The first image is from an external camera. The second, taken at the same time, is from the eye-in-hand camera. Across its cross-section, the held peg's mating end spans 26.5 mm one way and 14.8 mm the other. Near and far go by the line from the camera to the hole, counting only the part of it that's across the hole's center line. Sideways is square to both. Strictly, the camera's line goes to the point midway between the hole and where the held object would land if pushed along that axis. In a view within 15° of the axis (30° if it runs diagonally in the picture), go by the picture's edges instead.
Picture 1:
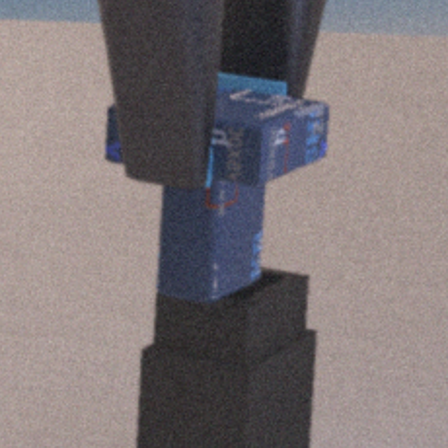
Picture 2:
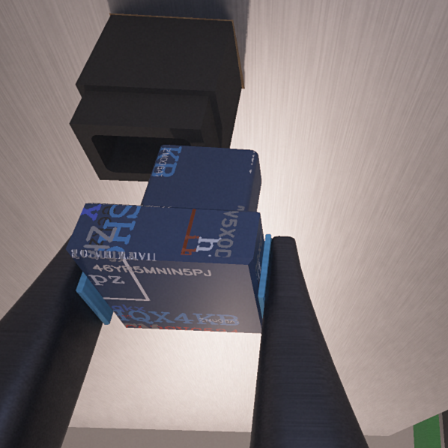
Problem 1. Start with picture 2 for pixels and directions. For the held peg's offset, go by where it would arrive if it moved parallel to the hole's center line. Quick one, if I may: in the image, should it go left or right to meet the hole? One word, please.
left
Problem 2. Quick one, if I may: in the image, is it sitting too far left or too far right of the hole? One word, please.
right
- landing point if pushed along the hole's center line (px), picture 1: [207, 304]
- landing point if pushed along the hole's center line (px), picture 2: [215, 152]
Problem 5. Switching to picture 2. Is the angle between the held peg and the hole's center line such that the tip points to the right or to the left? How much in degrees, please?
right, 1 degree
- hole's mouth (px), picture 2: [147, 156]
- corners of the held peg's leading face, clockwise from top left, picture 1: [159, 294], [205, 273], [255, 282], [210, 303]
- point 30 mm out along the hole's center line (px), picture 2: [118, 243]
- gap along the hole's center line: 3.8 mm
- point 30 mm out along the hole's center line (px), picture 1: [240, 157]
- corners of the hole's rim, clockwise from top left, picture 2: [88, 134], [189, 138], [199, 175], [108, 172]
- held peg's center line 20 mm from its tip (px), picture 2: [199, 220]
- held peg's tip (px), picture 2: [213, 162]
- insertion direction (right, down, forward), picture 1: [-0.03, 0.98, 0.19]
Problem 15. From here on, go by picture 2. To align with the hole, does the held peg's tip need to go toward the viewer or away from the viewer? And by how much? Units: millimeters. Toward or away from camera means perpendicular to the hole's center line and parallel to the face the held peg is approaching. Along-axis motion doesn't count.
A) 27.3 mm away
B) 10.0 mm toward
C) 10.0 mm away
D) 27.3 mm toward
C
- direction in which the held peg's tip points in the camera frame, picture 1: [-0.04, 0.98, 0.18]
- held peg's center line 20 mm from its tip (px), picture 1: [213, 201]
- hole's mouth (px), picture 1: [233, 283]
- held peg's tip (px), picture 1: [208, 288]
